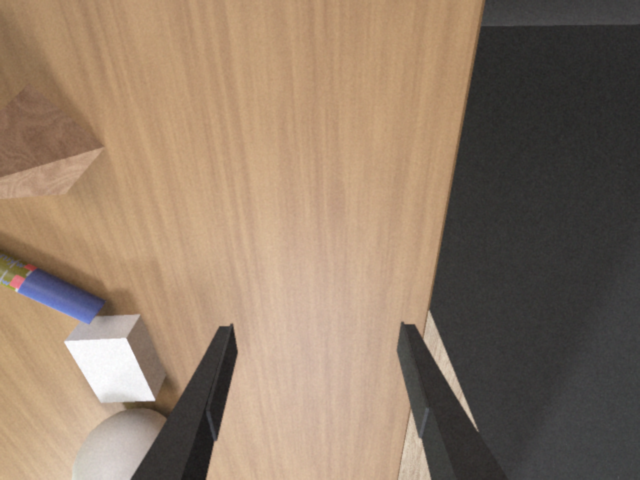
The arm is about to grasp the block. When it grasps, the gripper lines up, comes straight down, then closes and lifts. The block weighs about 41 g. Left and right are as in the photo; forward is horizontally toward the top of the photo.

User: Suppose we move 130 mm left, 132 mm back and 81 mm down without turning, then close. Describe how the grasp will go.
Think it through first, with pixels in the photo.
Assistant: Open fingertips: (96, 386) and (170, 385)
Their height above the table: 10 mm
Way in: clear.
The fingers overlap it by 11 mm from their tips.
Width at the pads: 36 mm
Once gripped, the pads press on it head-on.
Weight: about 41 g
Center of mass: (120, 359), 27 mm horizontally from the middle of where it's gripped
The pads can hold that.
Answer: It's held firmly, and lifts cleanly.

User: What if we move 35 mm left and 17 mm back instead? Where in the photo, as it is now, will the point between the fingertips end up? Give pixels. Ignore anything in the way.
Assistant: (216, 372)

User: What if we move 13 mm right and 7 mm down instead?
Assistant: (355, 321)

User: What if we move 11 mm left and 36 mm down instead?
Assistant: (290, 270)

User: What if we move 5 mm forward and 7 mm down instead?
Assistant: (317, 310)

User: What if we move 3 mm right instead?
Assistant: (328, 336)

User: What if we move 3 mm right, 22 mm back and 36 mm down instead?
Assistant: (322, 311)

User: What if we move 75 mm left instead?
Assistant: (80, 339)

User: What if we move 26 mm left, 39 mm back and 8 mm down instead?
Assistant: (251, 393)
